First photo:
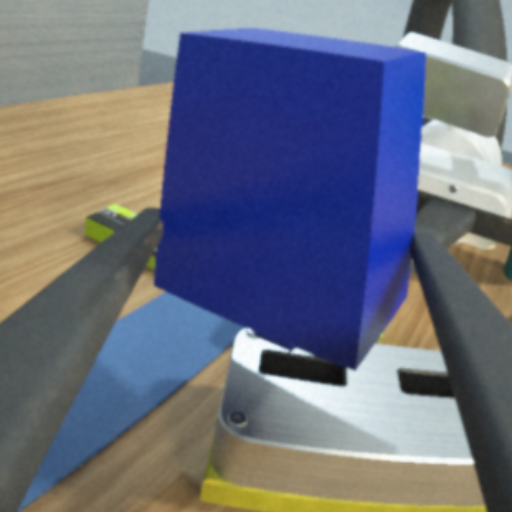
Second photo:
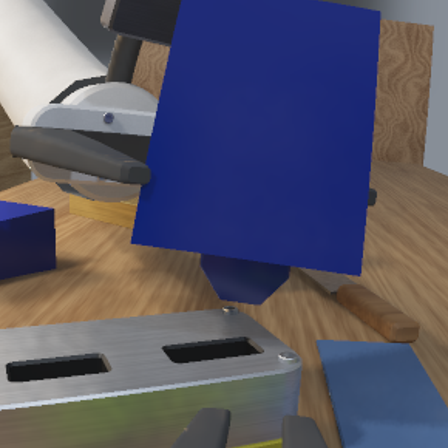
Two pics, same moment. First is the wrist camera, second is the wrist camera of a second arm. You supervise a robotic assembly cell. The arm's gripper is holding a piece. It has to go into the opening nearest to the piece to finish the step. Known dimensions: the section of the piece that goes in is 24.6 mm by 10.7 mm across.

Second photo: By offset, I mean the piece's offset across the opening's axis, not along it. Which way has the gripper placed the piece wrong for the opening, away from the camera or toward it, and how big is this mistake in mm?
Away from the camera, 7.8 mm.
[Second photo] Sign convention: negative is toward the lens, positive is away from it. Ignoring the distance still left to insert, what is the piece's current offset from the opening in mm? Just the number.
7.8
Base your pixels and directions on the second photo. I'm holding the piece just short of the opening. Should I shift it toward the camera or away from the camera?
I should shift it toward the camera.
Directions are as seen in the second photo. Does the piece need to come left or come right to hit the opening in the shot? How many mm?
Left, 7.0 mm
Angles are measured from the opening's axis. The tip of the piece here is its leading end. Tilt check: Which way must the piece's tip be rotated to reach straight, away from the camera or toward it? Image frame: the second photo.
The tip must be rotated 2° away from the camera.
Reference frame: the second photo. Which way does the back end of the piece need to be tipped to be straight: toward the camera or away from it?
The back end needs to be tipped toward the camera.
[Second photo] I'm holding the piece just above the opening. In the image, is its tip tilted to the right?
No
